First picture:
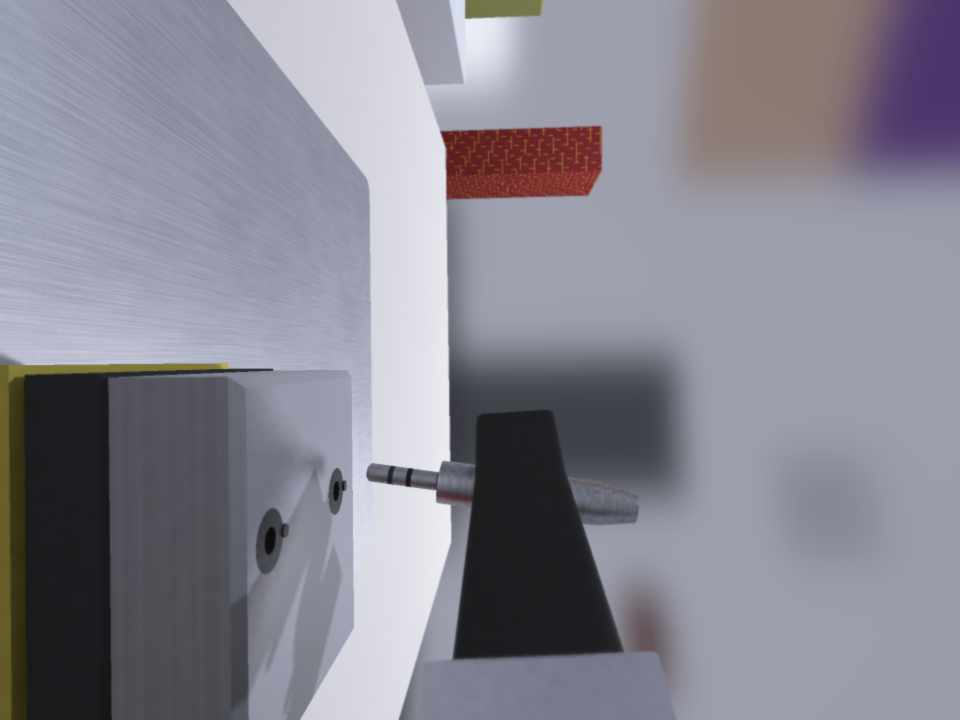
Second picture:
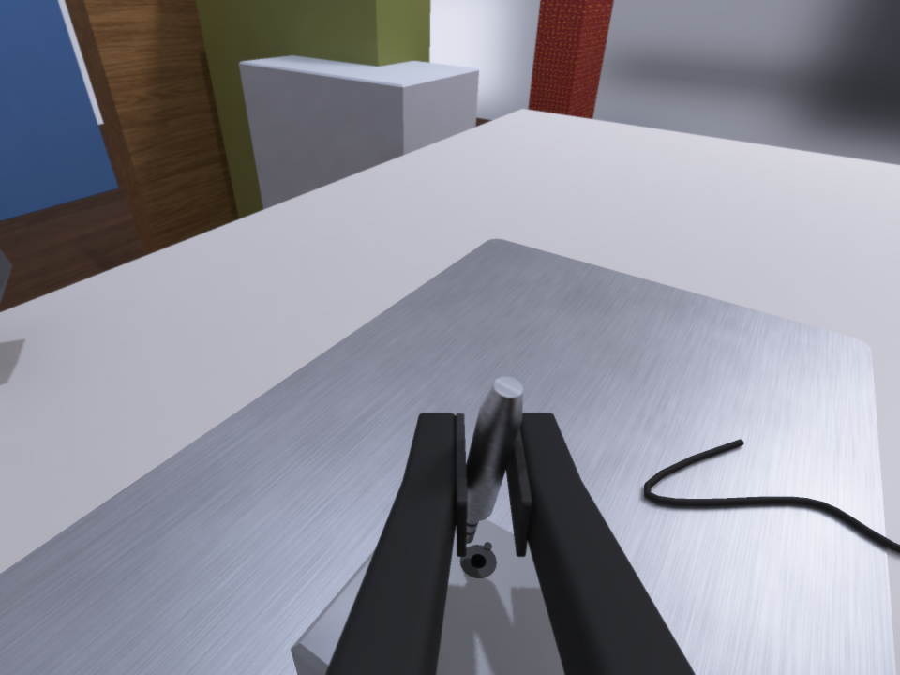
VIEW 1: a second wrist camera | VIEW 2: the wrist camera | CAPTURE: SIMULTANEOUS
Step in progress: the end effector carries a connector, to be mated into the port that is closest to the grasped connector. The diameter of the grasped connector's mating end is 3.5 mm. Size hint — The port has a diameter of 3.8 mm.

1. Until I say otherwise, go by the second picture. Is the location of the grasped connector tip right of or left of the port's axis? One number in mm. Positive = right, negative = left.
-3.4
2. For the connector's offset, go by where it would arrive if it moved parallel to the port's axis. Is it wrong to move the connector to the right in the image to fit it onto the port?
No
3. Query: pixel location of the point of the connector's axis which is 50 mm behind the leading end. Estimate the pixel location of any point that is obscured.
[507, 388]
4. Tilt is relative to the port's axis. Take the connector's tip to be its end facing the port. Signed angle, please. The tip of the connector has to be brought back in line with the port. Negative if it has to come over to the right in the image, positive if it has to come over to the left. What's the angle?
-5.8°
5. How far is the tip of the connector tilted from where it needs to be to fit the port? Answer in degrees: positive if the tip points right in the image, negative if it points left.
-5.8°
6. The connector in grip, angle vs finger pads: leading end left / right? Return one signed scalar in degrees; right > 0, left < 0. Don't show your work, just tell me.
-7.2
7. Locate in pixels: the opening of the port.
[478, 561]
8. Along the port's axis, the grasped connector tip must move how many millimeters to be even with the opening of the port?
6.3 mm
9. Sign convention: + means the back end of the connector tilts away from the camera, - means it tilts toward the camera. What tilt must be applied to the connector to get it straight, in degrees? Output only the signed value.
+4.9
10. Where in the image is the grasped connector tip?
[466, 537]
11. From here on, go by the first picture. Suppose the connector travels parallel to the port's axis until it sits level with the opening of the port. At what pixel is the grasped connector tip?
[335, 471]
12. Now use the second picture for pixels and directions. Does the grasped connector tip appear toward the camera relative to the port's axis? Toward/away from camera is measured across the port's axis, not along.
no
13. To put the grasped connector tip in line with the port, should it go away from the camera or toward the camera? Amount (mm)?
toward, 1.5 mm
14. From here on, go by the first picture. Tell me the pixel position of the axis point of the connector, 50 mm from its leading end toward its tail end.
[632, 508]
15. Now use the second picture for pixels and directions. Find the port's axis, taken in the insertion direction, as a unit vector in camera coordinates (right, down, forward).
[-0.04, 0.83, 0.56]
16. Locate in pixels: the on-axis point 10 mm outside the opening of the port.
[481, 535]
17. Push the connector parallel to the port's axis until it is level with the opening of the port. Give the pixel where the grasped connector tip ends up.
[464, 553]
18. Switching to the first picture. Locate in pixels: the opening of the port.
[336, 491]
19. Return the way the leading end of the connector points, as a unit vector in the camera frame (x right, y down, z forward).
[-0.99, -0.12, 0.09]
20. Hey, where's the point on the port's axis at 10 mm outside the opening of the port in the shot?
[387, 491]
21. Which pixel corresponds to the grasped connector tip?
[368, 471]
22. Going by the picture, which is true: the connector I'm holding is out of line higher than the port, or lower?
higher
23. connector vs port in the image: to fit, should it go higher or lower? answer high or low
low
